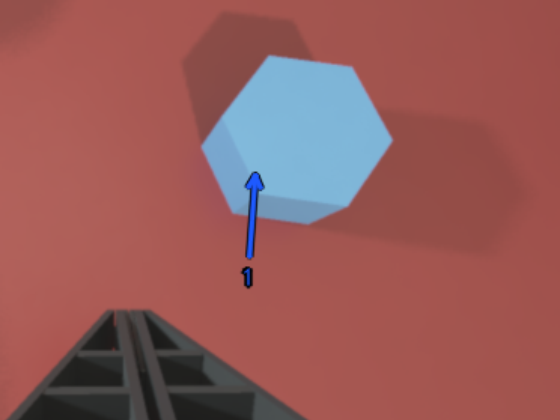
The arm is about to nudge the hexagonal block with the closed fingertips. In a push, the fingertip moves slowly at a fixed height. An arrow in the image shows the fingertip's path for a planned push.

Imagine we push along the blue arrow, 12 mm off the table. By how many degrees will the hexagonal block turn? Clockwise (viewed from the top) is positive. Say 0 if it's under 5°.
13
